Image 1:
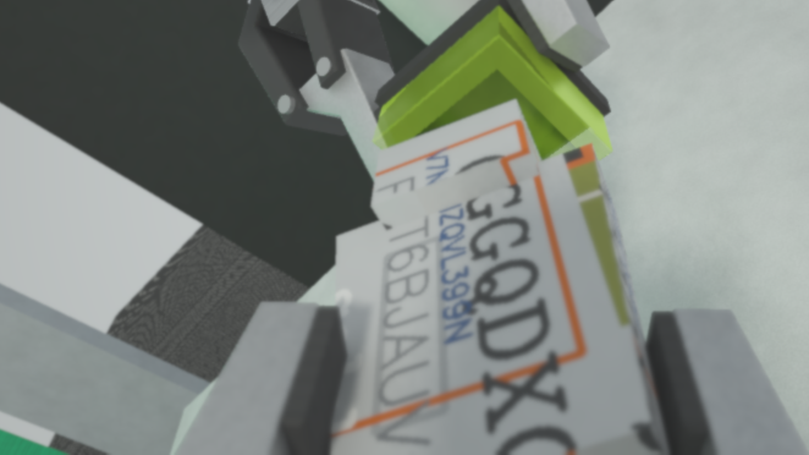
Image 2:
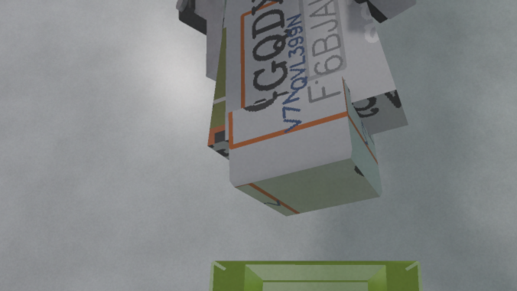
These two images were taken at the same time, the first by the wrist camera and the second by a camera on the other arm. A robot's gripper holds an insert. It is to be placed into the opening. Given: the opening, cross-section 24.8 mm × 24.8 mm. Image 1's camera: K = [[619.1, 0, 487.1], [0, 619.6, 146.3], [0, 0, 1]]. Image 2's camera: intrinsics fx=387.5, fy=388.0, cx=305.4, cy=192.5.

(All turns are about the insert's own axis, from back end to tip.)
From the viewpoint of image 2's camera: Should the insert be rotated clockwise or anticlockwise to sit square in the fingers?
Anticlockwise
